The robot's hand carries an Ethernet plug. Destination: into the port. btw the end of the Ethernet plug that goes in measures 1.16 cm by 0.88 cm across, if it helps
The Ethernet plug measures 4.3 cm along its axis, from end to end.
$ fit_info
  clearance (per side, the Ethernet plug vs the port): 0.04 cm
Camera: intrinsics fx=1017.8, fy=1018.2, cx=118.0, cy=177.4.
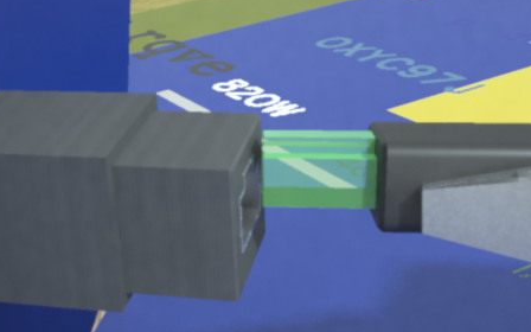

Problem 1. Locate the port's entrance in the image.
[250, 204]

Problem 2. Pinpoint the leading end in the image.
[261, 172]

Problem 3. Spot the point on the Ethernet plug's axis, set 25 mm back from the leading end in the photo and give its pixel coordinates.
[449, 175]

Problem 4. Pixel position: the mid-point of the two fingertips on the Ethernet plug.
[426, 186]

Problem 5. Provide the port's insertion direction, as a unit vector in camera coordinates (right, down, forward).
[-0.95, -0.04, 0.32]

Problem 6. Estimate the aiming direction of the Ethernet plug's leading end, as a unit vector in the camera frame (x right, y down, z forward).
[-0.99, -0.02, 0.13]

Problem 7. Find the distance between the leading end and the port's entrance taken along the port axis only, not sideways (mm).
1.4 mm

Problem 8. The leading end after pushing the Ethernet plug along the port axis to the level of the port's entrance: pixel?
[251, 172]

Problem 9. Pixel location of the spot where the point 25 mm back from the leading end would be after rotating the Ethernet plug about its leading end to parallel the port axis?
[452, 180]

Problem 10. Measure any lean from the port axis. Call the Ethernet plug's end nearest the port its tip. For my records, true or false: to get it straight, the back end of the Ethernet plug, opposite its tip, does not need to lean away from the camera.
True

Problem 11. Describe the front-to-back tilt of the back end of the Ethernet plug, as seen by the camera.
Leaning away from the camera

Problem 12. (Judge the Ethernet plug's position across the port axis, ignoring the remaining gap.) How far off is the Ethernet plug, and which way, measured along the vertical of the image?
4.4 mm toward the top

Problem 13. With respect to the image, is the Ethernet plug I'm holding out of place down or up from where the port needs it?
up

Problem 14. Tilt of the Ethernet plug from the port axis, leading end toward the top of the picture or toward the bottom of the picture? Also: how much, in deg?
down, 2°

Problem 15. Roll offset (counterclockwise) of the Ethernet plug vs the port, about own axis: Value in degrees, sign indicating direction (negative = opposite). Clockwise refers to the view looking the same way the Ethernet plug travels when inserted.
-12
